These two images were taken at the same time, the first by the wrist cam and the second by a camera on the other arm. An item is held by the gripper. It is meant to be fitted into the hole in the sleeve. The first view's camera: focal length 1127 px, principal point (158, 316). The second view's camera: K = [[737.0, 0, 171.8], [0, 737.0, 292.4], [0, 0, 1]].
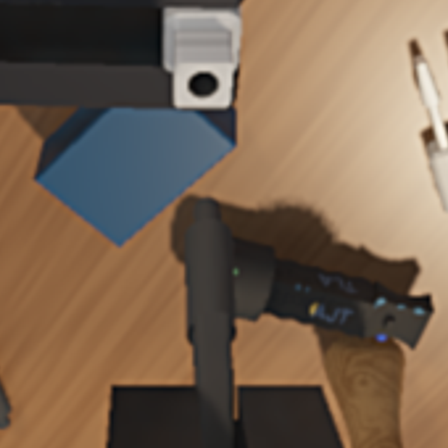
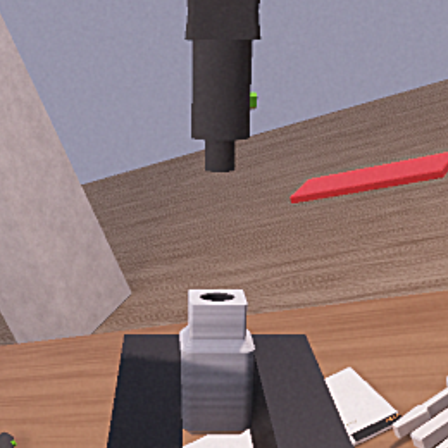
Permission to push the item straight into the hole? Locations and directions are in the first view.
Yes. It's lined up and straight, so push it straight in.
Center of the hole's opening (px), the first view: (203, 85)
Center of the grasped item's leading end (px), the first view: (207, 206)
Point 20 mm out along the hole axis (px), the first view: (207, 199)
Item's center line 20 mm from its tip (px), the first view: (211, 337)
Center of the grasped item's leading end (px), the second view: (219, 170)
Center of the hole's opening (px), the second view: (217, 296)
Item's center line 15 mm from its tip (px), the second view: (221, 72)
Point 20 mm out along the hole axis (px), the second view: (219, 178)
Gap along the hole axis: 21 mm
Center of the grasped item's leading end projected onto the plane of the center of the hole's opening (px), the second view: (217, 296)
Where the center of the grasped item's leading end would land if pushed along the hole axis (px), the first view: (203, 85)
